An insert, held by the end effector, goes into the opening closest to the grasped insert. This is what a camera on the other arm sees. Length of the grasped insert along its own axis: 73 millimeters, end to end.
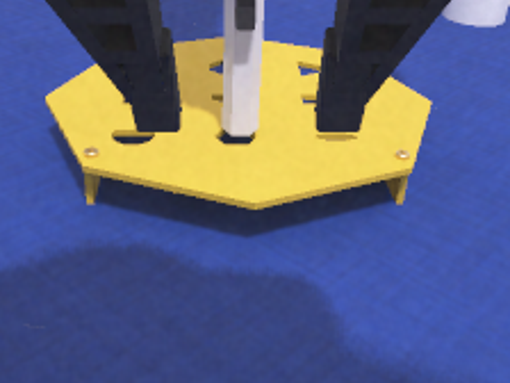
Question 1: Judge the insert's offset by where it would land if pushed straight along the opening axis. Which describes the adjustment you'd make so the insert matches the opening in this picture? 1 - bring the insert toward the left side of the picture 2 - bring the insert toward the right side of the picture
1
